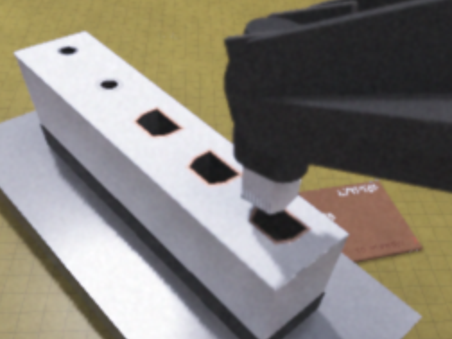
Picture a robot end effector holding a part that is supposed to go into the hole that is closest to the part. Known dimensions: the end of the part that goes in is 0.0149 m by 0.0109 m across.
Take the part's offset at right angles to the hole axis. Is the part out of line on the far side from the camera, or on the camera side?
On the far side from the camera, 4 mm.
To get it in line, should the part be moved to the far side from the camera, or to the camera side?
To the camera side, 4 mm.
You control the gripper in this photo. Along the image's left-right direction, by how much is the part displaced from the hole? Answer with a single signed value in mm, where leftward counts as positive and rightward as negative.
+5 mm
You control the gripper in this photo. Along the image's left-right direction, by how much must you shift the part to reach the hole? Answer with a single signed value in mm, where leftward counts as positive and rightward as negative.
-5 mm
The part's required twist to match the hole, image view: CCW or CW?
CW
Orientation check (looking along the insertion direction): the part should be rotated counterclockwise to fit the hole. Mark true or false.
False
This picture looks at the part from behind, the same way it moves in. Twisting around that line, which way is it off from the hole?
Counterclockwise.
